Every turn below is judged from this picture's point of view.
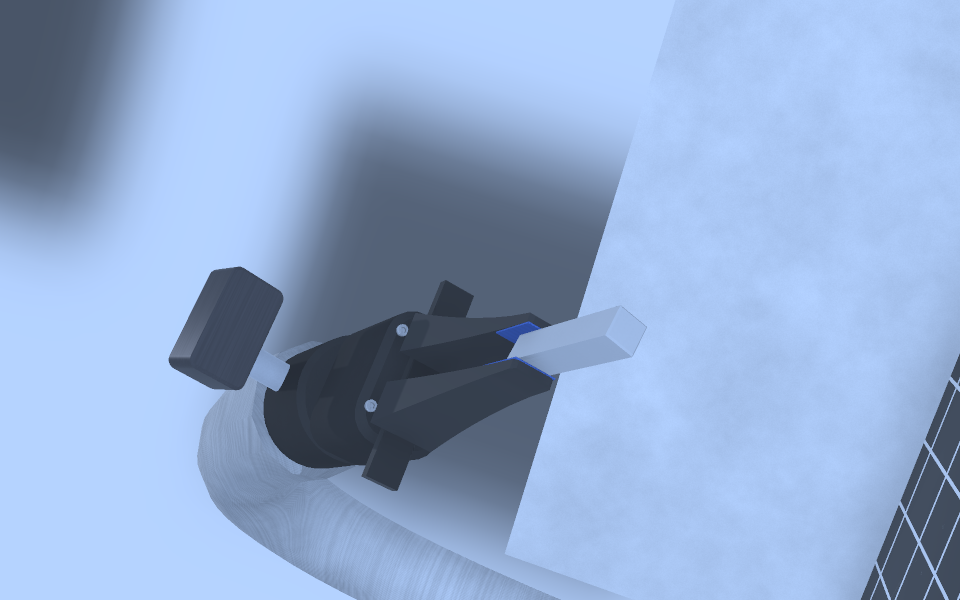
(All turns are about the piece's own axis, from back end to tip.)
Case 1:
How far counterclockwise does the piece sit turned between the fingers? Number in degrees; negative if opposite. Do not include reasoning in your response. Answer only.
-9
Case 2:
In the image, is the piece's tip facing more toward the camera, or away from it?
Toward
